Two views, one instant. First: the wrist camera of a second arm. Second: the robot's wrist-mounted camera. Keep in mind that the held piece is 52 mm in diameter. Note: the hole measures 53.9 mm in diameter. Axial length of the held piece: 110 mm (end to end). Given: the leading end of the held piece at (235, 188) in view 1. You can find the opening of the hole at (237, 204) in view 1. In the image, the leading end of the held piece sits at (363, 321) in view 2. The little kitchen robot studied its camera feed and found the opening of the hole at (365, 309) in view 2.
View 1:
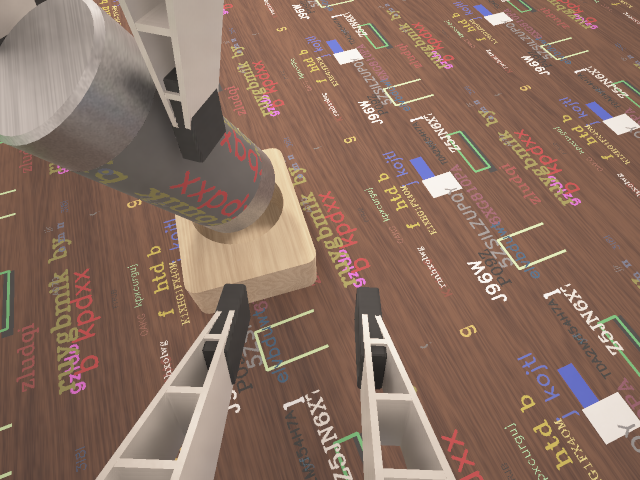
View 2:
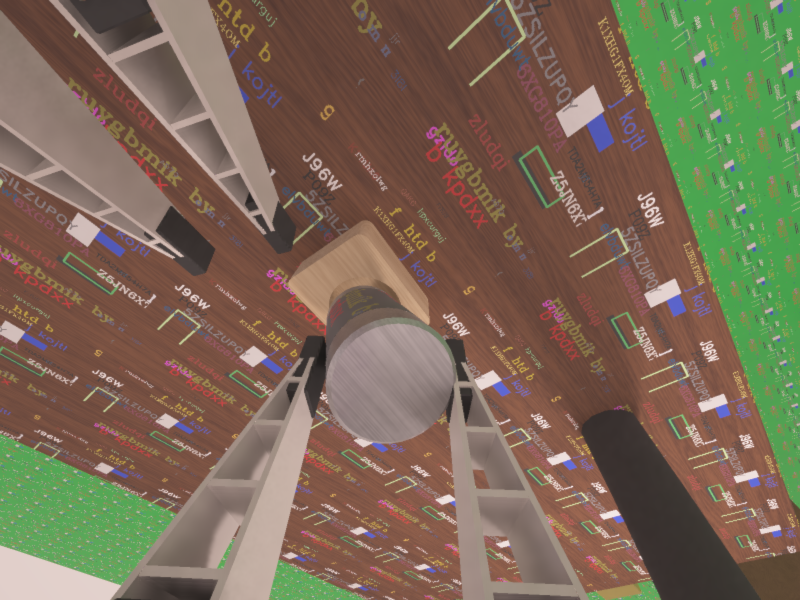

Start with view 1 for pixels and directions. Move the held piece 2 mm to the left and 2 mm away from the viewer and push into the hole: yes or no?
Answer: No. That move goes the wrong way. Tilt the held piece's tail end 25° to the right and 9° away from the viewer, pivoting on its leading end. Move the held piece 2 mm to the left and 2 mm toward the viewer. Then push it straight in.
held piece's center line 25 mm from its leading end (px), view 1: (207, 171)
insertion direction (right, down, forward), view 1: [0.01, 0.53, 0.85]
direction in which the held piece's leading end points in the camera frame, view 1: [0.36, 0.23, 0.91]
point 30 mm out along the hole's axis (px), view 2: (359, 334)
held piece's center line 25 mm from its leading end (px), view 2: (367, 329)
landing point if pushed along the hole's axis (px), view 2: (365, 312)
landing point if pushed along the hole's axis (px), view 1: (238, 200)
